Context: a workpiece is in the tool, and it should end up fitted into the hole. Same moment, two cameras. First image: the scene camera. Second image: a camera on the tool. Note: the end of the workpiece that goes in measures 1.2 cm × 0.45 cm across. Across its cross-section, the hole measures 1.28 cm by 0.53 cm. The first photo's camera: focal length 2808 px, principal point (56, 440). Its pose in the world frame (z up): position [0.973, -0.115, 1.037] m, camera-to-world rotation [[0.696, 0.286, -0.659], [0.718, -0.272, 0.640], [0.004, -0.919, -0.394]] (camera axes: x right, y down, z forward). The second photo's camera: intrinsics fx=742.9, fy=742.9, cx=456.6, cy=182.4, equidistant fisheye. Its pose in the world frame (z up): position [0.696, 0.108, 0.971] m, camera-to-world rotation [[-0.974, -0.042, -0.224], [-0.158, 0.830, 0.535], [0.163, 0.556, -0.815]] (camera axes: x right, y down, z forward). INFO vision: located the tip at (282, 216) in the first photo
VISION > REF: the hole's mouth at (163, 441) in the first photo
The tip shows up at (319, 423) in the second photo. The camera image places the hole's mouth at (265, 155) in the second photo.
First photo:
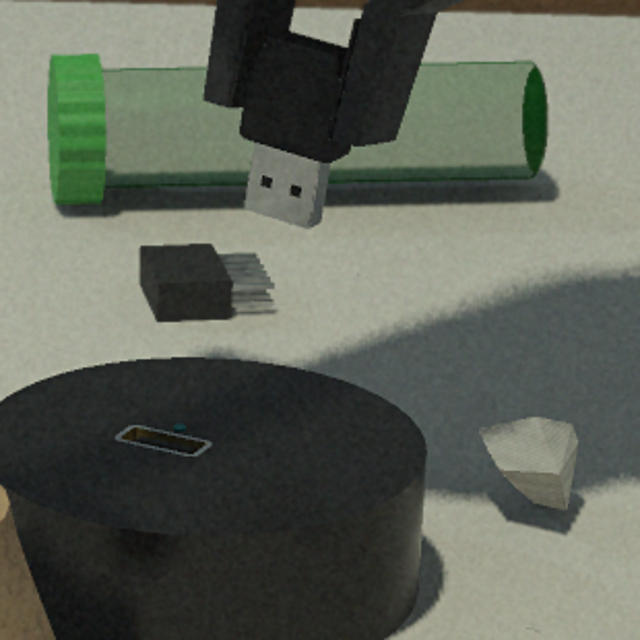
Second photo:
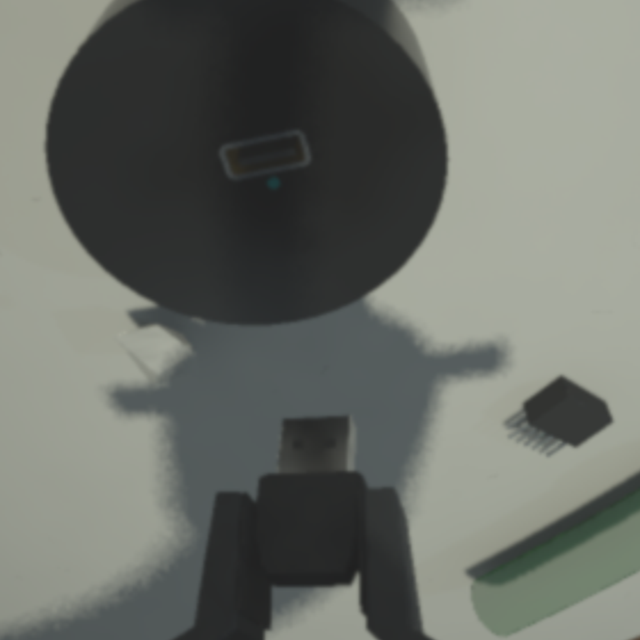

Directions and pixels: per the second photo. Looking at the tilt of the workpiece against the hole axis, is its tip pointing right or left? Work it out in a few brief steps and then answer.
Tip at (319, 423)
20 mm back along its center line: (311, 527)
If it were straight, that would be at (324, 523)
The difference has a component of 13.1 px left
At about 6.5 px/mm, that's 13.1 / 6.5 = 2.0 mm
Its tail end leans asin(2.0 / 20) = 6° that way, so its tip points right
=> Right
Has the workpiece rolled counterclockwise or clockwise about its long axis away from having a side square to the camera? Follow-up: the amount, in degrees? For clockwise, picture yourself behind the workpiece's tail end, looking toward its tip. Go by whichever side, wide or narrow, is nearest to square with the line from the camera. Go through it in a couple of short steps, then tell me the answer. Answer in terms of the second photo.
Across its tip, its midline runs from (285, 424) to (353, 421)
Square to the camera, that would run from (284, 419) to (354, 426)
So it's rolled about 15° counterclockwise
=> 15° counterclockwise
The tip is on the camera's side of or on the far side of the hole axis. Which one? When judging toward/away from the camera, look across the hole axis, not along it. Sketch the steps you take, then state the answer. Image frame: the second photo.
The second photo: tip at (319, 423), hole at (265, 155)
The first photo: tip at (282, 216), hole at (163, 441)
Let g be the gap along the axis, d the offset away from the second photo's camera, and s the offset to the right in the second photo
s ≈ 9.6 mm
In the second photo it looks 44.3 mm out along the axis: 0.53 g + 0.85 d - 0.06 s = 44.3
In the first photo it looks 36.4 mm out along the axis: 0.92 g + 0.29 d + 0.27 s = 36.4
Solving: g = 25.0 mm, d = 37.2 mm
=> Far side
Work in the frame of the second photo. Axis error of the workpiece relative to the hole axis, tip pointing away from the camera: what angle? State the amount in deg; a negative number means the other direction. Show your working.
Tip at (319, 423)
20 mm back along its center line: (311, 527)
If it were straight, that would be at (324, 523)
The difference has a component of 3.9 px away from the camera
At about 3.16 px/mm, that's 3.9 / 3.16 = 1.2 mm
Its tail end leans asin(1.2 / 20) = 3° that way, so its tip points towards the camera
=> -3
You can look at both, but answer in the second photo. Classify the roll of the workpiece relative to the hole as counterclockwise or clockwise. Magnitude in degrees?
2° clockwise
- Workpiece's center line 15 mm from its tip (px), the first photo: (296, 128)
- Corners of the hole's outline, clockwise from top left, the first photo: (118, 438), (134, 427), (208, 443), (192, 455)
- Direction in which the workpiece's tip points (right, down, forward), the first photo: [-0.12, 0.90, 0.42]
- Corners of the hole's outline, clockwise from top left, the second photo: (223, 149), (299, 133), (306, 160), (232, 176)
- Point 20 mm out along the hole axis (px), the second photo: (258, 229)
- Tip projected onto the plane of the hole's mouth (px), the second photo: (315, 321)
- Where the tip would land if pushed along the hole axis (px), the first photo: (276, 362)
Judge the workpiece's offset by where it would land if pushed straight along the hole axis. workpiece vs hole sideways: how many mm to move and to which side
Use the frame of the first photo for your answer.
17.6 mm, left
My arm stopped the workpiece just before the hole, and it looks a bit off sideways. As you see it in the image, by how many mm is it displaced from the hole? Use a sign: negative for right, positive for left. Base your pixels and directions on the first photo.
-17.6 mm
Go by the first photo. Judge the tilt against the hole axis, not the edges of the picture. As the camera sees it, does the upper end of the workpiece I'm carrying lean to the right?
Yes
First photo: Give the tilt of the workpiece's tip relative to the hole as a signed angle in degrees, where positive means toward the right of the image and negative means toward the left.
-7°
